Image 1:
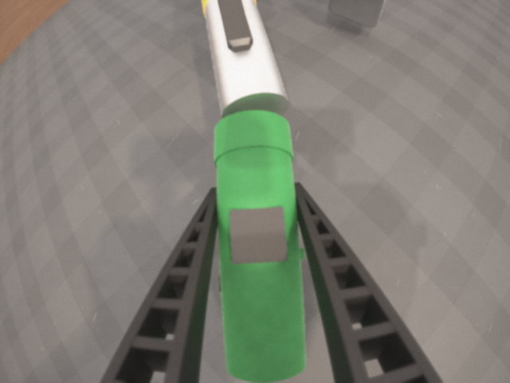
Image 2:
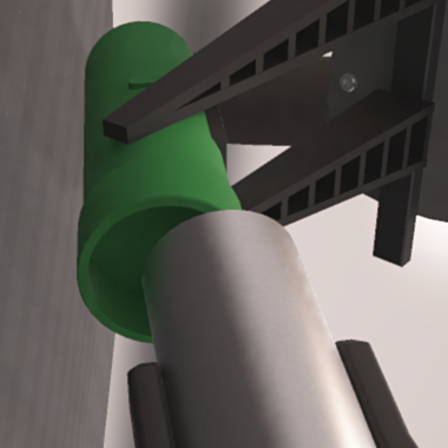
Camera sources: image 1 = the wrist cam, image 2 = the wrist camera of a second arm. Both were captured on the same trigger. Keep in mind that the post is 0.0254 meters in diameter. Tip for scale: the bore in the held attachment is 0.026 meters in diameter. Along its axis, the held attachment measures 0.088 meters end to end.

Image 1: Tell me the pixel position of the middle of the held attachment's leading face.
[252, 130]

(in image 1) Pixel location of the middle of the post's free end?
[255, 111]

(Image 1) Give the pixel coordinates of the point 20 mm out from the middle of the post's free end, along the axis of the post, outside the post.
[267, 161]

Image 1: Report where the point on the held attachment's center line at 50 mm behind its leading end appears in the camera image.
[260, 261]

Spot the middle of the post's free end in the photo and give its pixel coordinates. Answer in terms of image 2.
[220, 272]

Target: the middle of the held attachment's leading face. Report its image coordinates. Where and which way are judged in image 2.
[166, 274]

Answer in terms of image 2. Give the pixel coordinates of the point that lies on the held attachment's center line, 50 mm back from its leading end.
[149, 142]

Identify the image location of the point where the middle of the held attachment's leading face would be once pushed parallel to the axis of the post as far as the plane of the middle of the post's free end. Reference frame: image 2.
[169, 288]

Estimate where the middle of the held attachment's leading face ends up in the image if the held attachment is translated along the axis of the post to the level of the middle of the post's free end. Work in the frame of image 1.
[250, 122]

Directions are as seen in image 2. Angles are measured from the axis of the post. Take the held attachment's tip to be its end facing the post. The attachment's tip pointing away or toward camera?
toward

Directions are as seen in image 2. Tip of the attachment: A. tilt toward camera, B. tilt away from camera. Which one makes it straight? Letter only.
B

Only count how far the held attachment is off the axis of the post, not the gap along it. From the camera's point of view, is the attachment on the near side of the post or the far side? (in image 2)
The far side.

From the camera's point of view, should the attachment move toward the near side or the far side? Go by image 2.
Toward the near side.

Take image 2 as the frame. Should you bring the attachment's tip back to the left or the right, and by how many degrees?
The right, 2.4°

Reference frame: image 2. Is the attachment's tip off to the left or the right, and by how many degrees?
The left, 2.4°

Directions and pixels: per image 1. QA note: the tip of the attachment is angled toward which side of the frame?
Right
